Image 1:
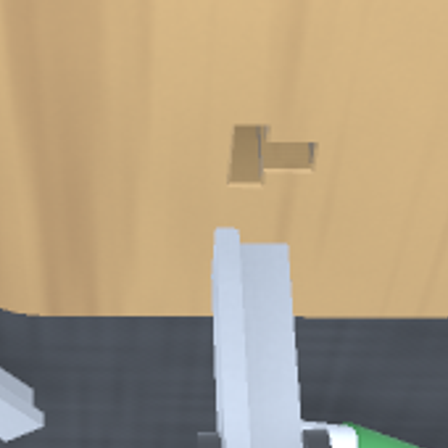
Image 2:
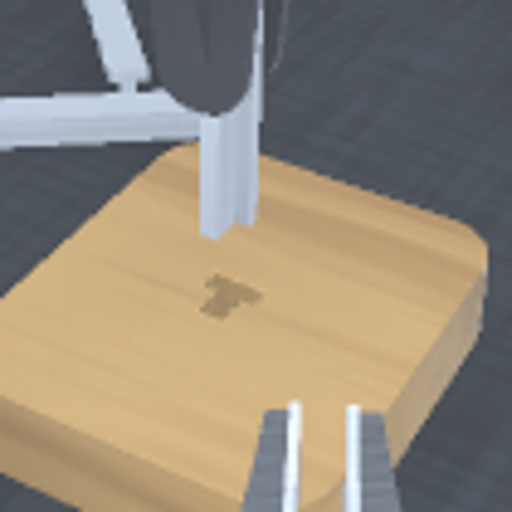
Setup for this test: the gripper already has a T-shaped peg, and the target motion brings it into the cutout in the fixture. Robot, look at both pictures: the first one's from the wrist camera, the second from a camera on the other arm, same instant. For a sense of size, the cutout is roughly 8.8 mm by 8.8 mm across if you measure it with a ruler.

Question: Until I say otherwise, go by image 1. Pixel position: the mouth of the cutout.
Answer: (272, 157)

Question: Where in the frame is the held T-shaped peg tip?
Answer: (249, 252)

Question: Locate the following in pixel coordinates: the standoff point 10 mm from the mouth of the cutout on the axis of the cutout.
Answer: (278, 230)

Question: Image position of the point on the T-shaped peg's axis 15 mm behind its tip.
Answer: (256, 371)

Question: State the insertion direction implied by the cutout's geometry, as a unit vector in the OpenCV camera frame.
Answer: [-0.03, -0.88, 0.47]

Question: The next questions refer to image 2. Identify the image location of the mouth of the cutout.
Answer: (225, 297)

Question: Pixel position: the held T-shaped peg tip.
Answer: (221, 223)

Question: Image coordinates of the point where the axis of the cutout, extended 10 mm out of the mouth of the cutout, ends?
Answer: (226, 244)

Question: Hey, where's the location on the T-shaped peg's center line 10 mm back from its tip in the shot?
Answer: (222, 168)

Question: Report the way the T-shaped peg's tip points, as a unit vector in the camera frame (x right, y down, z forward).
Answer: [-0.04, 0.88, 0.48]

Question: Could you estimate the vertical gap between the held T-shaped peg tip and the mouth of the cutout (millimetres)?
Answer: 11.0

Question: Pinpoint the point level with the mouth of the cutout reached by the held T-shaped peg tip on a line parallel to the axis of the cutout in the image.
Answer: (220, 281)

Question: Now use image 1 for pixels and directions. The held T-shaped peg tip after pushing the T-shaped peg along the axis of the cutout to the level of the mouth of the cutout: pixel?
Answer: (245, 173)

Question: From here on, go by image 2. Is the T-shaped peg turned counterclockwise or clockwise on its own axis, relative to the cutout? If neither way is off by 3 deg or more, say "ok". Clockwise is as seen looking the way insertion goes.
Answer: ok

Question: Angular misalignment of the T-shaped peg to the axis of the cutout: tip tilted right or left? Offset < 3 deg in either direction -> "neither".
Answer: neither

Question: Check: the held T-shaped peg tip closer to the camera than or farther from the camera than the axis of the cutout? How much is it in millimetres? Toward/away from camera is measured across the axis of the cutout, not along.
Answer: 3.6 mm farther

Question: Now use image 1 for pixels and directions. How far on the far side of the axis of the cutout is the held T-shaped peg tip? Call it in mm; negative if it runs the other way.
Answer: 2.0
